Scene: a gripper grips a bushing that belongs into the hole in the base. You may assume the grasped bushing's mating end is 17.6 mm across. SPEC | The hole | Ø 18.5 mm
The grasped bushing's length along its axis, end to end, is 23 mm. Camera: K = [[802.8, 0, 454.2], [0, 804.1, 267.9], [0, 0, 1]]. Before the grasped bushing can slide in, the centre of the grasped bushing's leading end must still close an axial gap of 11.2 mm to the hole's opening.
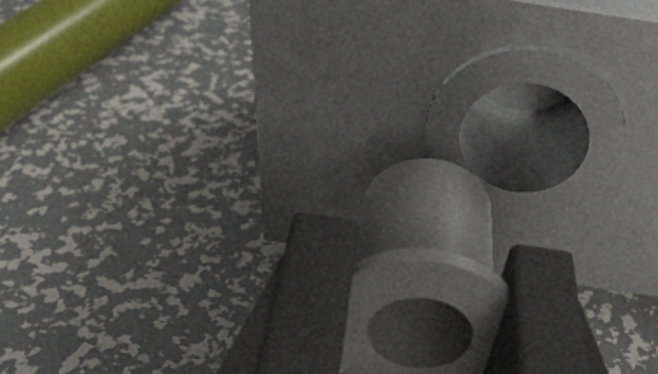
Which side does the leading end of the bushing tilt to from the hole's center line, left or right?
Left
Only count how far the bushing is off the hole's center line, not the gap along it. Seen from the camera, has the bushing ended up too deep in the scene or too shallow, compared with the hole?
Too deep
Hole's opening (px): (523, 140)
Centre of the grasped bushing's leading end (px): (427, 210)
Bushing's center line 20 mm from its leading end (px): (421, 317)
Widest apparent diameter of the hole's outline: 130 px
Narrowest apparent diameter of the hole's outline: 109 px
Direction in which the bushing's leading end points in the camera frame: [0.01, -0.69, 0.72]
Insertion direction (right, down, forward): [0.08, -0.68, 0.73]
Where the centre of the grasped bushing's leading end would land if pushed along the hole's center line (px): (435, 162)
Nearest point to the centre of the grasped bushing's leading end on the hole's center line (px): (522, 188)
